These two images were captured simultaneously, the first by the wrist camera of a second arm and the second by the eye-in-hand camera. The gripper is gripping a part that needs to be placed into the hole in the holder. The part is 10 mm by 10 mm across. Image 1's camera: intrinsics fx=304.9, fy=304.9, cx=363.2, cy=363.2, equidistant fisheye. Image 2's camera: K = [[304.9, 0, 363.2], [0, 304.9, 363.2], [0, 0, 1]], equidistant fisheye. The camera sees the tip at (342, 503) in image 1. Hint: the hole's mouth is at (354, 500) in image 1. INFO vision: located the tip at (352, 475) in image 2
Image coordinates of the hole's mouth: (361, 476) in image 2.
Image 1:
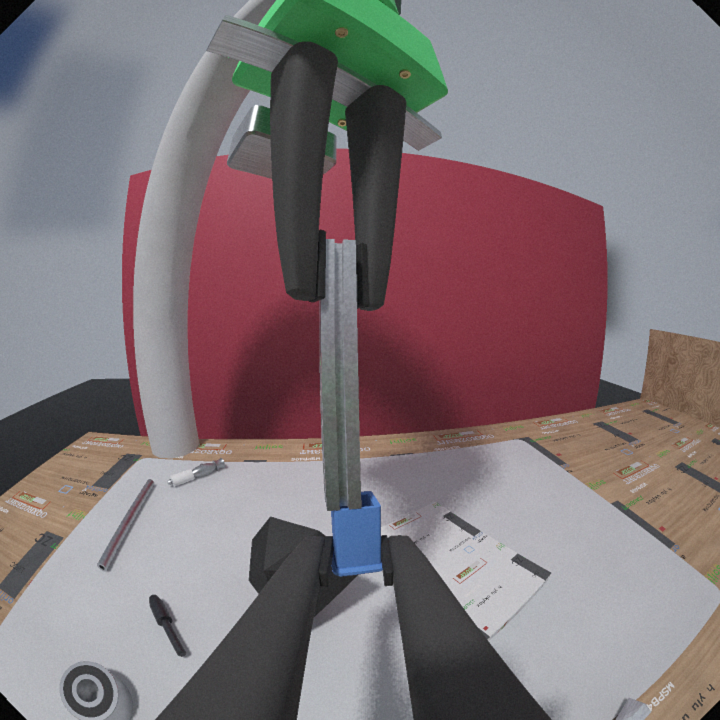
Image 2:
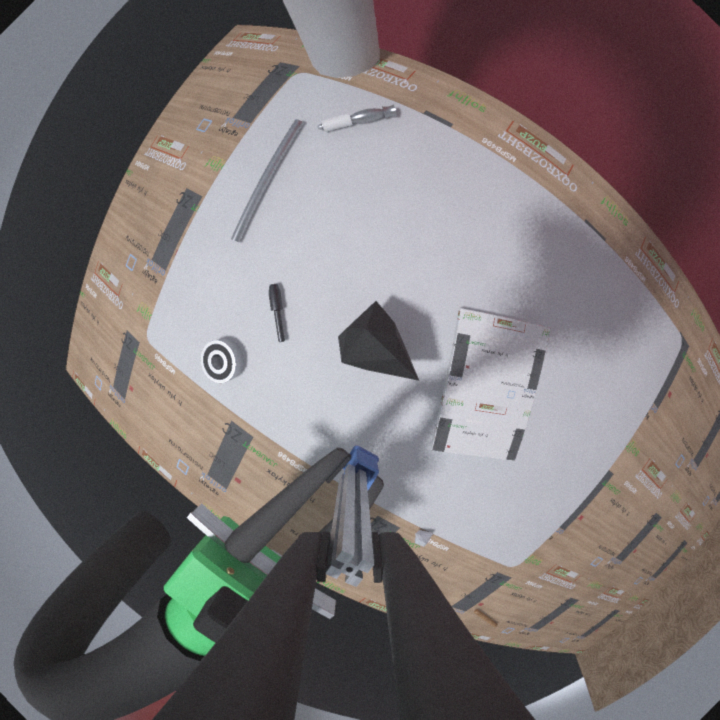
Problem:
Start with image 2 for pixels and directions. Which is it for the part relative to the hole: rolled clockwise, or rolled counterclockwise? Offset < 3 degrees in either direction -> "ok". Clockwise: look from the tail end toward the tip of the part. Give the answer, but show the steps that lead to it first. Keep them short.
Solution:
Across its tip, its midline runs from (344, 471) to (361, 480)
Matched to the hole, that would run from (344, 471) to (361, 480)
So it's rolled about 0°
Answer: ok
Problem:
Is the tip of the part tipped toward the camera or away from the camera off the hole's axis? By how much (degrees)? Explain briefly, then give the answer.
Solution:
Tip at (352, 475)
50 mm back along its center line: (350, 522)
If it were straight, that would be at (350, 522)
The difference has a component of 0.0 px away from the camera
At about 2.33 px/mm, that's 0.0 / 2.33 = 0.0 mm
Its tail end leans asin(0.0 / 50) = 0° that way
Answer: 0 degrees
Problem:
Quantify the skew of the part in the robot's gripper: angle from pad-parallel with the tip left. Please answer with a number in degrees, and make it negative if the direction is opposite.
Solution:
0
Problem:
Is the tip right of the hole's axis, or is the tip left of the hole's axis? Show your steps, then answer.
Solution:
Tip at (352, 475), hole at (361, 476)
Gap along the axis ≈ 0.2 mm
Pushed straight in, it lands at (352, 475)
Its miss has a component of 8.8 px left
Scale that way ≈ 1.95 px/mm
Offset = 8.8 / 1.95 = 4.5 mm
Answer: left
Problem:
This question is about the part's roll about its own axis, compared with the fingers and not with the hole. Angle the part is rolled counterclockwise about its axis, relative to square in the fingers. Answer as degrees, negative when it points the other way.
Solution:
-30
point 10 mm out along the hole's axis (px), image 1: (353, 470)
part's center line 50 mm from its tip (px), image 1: (337, 337)
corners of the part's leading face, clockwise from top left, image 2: (348, 463), (365, 472), (356, 487), (339, 479)
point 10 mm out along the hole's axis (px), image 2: (361, 483)
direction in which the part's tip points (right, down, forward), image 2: [-0.02, 0.01, 1.00]
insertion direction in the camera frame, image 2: [-0.02, 0.01, 1.00]
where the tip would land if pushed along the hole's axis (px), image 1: (342, 503)
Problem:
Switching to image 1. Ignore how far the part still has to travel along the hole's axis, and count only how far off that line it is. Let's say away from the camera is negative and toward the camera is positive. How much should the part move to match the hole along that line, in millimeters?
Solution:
-2.5 mm
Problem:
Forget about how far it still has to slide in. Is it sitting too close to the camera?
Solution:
Yes
